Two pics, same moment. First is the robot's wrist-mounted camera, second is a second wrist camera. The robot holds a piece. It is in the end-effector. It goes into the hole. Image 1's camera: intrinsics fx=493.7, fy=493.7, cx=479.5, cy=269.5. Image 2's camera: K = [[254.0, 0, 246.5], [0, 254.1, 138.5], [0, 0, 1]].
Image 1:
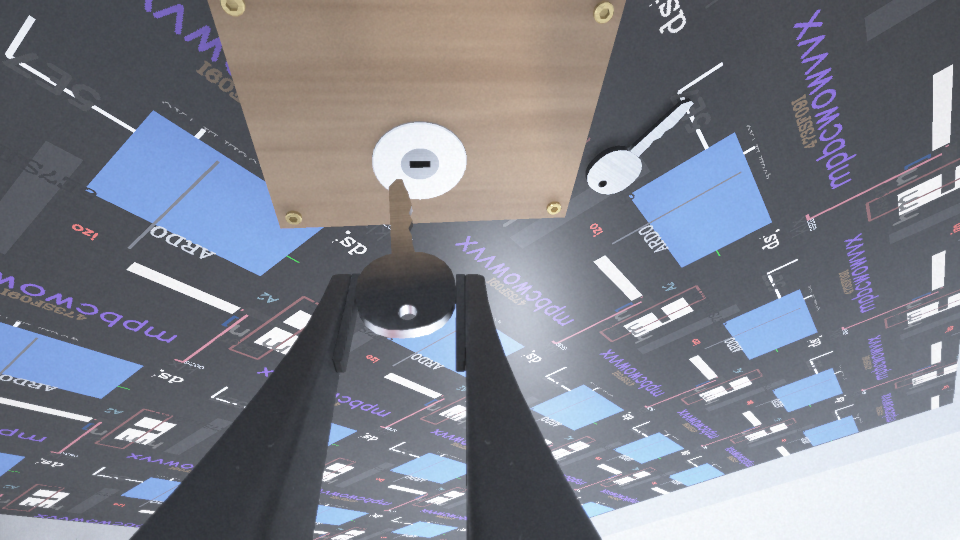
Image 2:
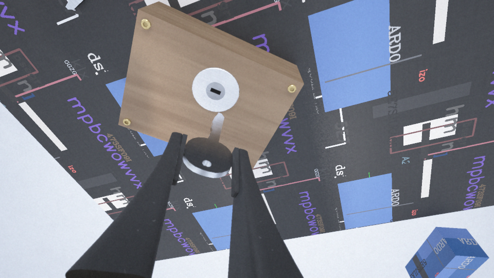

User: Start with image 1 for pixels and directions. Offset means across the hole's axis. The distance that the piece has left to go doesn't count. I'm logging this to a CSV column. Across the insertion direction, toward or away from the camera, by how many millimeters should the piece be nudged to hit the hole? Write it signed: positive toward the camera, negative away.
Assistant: -6
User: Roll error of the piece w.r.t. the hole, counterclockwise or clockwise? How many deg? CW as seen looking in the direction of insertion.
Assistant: Counterclockwise, 2 deg
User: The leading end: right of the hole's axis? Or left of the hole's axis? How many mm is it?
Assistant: Left, 6 mm
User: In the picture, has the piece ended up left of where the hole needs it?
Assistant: Yes
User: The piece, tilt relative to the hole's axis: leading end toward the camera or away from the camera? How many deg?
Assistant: 0 deg
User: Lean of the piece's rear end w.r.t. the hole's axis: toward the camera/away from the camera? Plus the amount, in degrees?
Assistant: 0 deg
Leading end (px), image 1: (399, 182)
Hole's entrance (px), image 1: (420, 164)
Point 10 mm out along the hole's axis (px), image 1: (422, 184)
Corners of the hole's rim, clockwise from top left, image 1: (409, 161), (430, 160), (430, 167), (409, 167)
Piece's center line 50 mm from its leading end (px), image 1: (409, 328)
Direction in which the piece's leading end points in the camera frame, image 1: [-0.15, -0.76, 0.64]
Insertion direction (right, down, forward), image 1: [-0.14, -0.76, 0.64]
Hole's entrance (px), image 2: (215, 91)
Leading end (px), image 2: (219, 114)
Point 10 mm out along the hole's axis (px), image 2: (213, 98)
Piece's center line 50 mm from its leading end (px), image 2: (204, 171)
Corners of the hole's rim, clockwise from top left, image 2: (211, 87), (221, 91), (219, 95), (209, 91)
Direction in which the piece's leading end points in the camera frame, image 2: [0.04, -0.56, 0.83]
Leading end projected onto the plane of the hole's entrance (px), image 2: (222, 102)
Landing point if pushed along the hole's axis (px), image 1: (397, 149)
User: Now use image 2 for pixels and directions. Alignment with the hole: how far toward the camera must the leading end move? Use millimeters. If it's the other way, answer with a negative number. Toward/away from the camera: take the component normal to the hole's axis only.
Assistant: 6
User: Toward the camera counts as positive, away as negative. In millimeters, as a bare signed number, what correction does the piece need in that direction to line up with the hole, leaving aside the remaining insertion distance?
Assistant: 6
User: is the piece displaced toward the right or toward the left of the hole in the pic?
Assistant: toward the right
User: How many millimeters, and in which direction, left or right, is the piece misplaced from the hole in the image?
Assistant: 6 mm, right
